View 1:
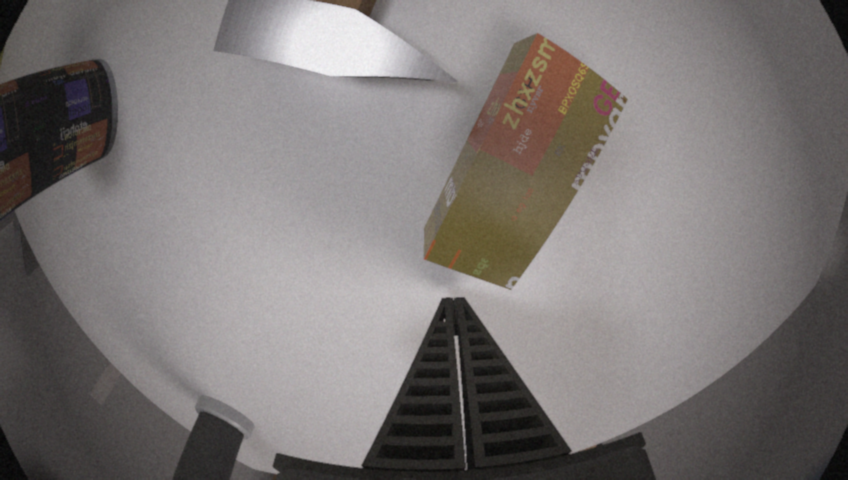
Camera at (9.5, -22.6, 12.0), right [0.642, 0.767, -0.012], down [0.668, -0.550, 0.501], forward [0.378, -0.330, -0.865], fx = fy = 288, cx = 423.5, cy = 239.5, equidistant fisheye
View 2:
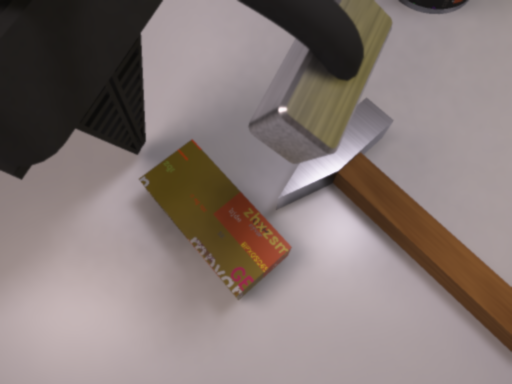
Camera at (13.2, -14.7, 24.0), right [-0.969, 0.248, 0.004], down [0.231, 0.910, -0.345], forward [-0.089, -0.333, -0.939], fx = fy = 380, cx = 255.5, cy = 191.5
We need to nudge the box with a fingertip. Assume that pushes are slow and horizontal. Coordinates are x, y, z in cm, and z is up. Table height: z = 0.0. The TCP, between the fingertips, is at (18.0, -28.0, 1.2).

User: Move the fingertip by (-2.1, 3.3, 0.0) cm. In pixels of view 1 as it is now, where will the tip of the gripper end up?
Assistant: (483, 239)

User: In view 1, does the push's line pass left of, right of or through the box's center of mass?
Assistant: Through it

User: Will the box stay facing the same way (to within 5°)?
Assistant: Yes

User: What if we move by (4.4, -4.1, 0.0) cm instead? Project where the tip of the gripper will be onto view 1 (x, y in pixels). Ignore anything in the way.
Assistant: (441, 370)

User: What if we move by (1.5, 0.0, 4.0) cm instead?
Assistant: (478, 382)

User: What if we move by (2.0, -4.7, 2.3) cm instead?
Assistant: (408, 387)
